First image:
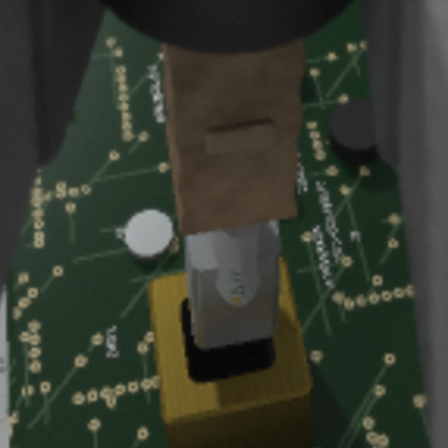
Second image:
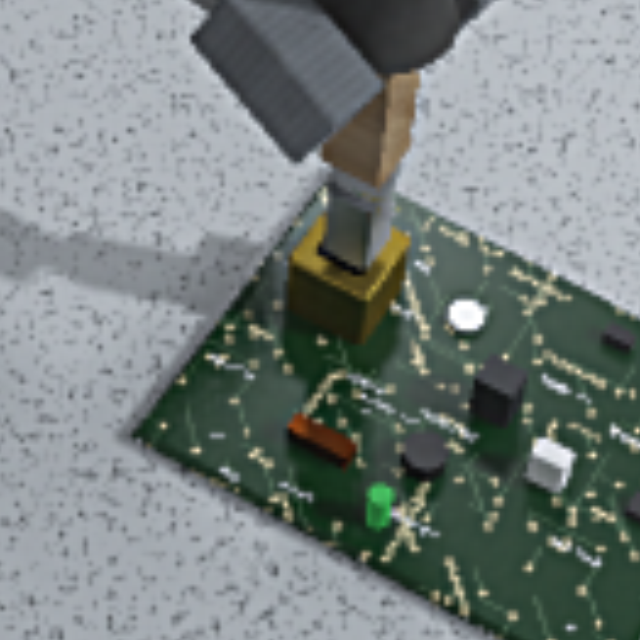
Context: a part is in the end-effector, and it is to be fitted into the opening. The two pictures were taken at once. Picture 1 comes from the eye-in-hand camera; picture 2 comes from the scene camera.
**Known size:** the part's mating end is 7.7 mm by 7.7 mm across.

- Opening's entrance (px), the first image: (226, 332)
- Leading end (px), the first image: (231, 303)
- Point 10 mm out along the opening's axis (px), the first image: (222, 278)
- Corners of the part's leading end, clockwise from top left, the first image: (184, 271), (265, 256), (280, 337), (195, 353)
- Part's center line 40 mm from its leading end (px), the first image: (228, 27)
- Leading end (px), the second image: (356, 242)
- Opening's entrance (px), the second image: (350, 247)
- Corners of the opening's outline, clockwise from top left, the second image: (340, 216), (388, 240), (360, 278), (312, 253)
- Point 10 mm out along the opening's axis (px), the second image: (355, 204)
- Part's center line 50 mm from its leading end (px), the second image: (379, 17)
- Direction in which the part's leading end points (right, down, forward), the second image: [-0.06, 0.52, 0.85]
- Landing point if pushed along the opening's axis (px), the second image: (354, 254)
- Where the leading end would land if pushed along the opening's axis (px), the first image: (232, 317)
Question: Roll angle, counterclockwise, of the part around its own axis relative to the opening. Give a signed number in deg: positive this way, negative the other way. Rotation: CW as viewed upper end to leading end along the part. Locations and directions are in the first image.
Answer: -0.5
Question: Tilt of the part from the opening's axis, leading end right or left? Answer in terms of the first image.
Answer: Left
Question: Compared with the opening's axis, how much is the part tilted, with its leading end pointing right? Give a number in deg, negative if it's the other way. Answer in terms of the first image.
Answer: -2.0
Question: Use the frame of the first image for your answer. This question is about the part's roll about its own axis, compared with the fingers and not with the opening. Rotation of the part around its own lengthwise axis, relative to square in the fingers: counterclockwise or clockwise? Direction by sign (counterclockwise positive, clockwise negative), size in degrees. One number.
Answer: 11.4
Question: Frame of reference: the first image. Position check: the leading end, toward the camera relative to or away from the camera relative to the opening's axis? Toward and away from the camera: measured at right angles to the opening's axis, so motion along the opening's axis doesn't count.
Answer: Away
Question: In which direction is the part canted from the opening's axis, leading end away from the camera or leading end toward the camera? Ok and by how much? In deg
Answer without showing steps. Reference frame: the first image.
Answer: Toward, 0.2 degrees
